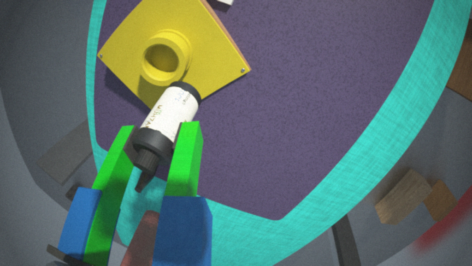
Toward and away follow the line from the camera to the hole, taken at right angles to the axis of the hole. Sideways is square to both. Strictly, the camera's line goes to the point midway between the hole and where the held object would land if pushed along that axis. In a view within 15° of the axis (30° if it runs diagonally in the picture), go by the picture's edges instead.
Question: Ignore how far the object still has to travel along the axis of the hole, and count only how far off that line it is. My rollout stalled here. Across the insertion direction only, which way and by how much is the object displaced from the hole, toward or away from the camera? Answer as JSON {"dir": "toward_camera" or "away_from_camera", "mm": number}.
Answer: {"dir": "away_from_camera", "mm": 3}

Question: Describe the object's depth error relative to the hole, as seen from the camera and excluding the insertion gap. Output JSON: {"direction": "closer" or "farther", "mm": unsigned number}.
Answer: {"direction": "farther", "mm": 3}

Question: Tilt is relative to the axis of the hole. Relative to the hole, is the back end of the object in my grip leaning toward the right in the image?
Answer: No

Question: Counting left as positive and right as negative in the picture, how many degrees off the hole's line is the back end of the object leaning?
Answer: 6°

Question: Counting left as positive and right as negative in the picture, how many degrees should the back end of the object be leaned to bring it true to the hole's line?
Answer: -6°

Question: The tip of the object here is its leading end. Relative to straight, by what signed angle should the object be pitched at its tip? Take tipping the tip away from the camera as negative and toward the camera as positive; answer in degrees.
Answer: -20°

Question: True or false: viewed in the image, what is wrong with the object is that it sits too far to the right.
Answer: True

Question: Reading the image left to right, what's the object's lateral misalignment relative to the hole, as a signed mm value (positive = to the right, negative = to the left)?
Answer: +38 mm

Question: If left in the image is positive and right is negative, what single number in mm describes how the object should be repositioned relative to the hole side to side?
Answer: +38 mm
